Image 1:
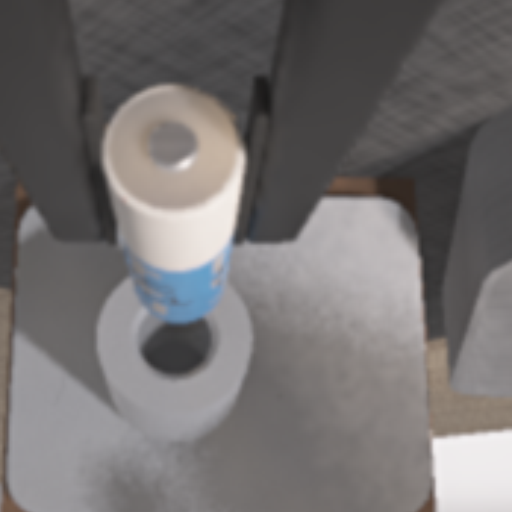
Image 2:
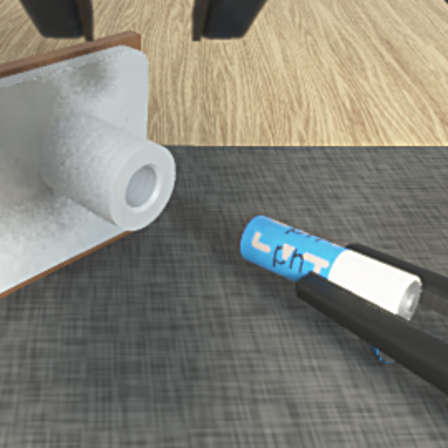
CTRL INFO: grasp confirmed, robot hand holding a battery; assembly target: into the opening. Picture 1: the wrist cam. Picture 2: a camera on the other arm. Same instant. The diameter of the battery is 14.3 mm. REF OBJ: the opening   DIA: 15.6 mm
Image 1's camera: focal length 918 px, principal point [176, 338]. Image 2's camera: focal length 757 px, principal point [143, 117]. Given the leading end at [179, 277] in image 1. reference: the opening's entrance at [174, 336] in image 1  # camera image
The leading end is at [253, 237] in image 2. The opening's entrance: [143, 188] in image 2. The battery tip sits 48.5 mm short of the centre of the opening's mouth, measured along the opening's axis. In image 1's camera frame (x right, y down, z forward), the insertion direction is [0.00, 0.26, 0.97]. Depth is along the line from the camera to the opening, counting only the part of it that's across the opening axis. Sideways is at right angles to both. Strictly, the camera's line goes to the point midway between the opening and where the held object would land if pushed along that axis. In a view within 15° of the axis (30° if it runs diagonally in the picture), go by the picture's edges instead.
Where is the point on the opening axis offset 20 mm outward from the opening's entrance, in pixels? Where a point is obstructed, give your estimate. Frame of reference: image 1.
[174, 308]
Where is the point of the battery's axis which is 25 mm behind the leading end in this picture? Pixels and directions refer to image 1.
[176, 226]
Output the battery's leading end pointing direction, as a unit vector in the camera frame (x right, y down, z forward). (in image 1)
[0.01, 0.19, 0.98]
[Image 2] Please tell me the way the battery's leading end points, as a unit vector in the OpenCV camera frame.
[-0.71, -0.24, 0.66]
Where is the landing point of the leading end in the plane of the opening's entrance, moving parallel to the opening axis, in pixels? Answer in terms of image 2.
[142, 180]
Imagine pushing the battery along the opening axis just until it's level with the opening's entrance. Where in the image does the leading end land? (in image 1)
[177, 353]
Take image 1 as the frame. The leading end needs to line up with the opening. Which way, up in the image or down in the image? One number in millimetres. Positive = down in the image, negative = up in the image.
-3.5
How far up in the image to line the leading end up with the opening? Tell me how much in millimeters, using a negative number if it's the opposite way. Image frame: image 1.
+3.5
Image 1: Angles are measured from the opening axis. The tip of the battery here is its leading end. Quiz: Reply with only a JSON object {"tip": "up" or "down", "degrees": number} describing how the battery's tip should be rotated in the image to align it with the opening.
{"tip": "down", "degrees": 4}
